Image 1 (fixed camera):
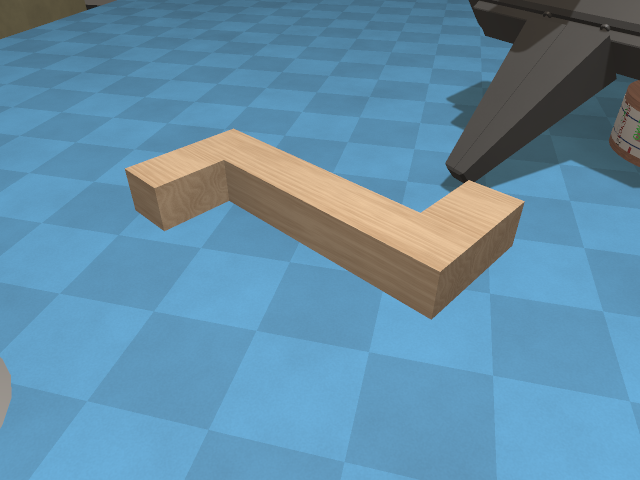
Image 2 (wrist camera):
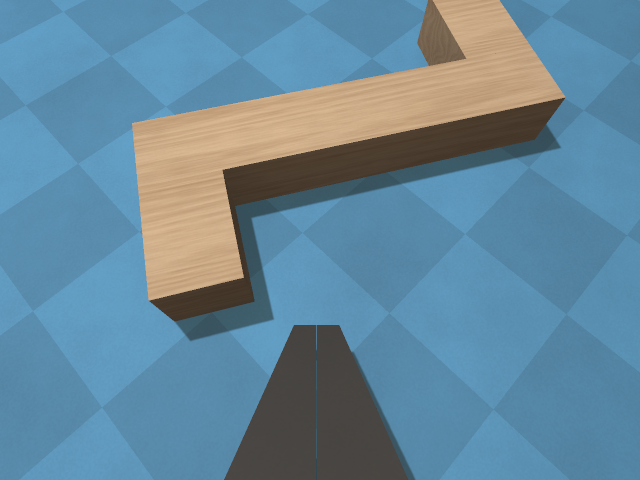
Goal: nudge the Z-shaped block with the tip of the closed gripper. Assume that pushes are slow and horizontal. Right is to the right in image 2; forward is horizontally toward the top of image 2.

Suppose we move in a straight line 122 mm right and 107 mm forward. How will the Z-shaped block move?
It slides along with almost no turn.
